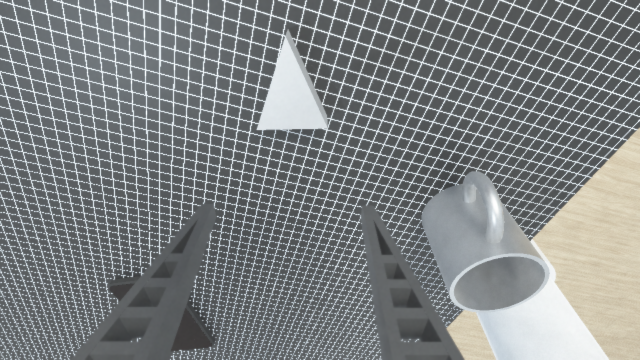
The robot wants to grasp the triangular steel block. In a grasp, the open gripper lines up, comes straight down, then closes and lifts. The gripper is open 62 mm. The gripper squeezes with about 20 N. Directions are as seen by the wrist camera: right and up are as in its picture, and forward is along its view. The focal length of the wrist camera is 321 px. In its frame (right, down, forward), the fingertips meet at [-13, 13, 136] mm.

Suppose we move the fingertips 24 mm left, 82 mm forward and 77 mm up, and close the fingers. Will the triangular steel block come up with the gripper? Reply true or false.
false
